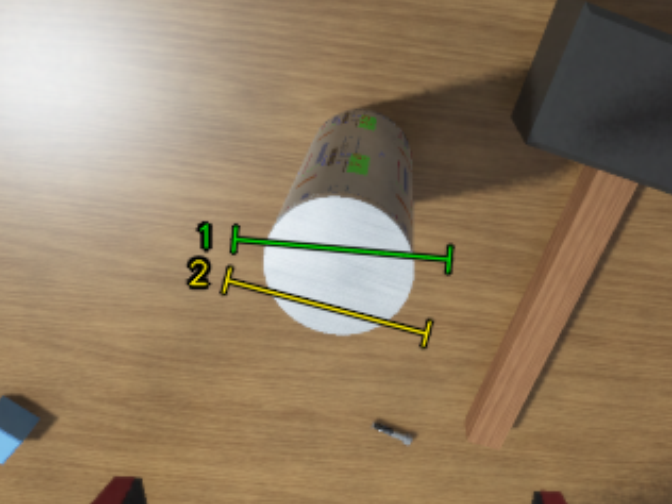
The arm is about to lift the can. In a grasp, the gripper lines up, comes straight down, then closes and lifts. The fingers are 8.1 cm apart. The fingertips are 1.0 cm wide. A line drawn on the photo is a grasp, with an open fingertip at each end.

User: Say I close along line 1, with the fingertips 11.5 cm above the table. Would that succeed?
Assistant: Yes.
